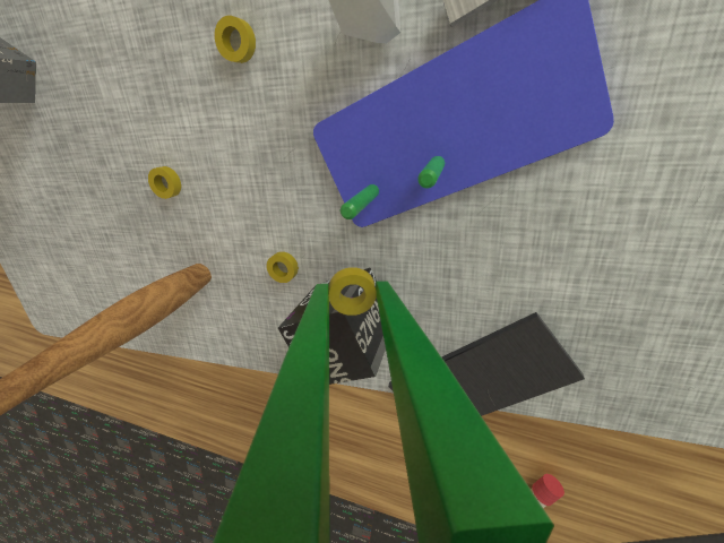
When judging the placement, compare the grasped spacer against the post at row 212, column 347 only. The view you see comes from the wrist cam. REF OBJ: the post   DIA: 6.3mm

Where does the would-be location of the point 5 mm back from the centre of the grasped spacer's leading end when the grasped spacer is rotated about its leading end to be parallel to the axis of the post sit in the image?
(347, 293)
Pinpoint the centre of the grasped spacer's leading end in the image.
(351, 287)
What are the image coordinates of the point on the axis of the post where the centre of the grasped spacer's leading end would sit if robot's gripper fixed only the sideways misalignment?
(337, 220)
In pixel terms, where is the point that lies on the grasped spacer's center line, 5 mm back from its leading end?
(352, 294)
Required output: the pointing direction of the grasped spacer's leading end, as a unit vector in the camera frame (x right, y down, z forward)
[-0.08, -0.47, 0.88]
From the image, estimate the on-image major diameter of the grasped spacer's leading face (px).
46 px
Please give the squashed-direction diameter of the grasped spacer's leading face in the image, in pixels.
39 px
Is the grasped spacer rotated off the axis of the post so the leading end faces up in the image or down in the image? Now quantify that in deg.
Up, 3°
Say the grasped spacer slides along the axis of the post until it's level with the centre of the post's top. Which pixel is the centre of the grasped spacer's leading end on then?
(359, 275)
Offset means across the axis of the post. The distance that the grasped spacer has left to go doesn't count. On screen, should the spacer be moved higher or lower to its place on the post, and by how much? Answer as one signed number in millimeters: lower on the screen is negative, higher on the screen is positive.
+25.0 mm
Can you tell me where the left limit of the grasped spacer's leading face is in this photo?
(329, 288)
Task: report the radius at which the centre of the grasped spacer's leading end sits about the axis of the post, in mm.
25.5 mm
